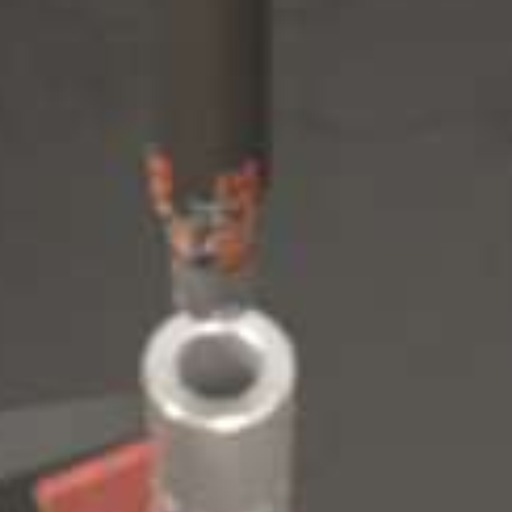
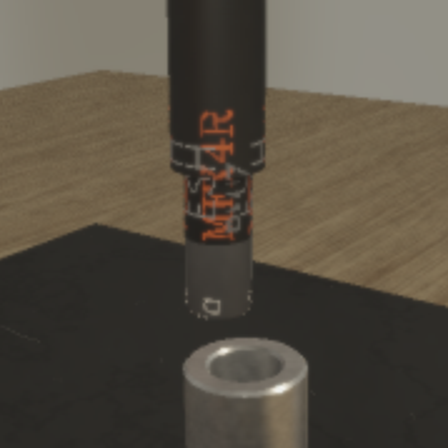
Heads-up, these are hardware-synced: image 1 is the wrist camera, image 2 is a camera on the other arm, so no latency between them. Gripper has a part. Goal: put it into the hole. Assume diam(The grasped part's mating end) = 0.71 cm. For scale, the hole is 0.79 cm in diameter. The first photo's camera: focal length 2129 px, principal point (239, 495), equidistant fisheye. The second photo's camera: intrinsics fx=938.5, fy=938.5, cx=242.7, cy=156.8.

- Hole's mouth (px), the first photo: (219, 361)
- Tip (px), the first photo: (214, 294)
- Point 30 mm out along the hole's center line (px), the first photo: (216, 139)
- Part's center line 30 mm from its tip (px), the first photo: (207, 64)
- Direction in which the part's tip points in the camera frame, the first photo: [0.01, 0.50, 0.86]
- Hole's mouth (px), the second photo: (245, 363)
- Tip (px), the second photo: (218, 306)
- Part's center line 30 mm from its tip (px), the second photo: (216, 23)
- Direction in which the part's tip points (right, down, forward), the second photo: [0.00, 0.96, 0.26]
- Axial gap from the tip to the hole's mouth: 6.3 mm
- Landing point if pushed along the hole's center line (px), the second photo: (220, 359)
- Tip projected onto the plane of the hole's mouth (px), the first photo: (215, 336)
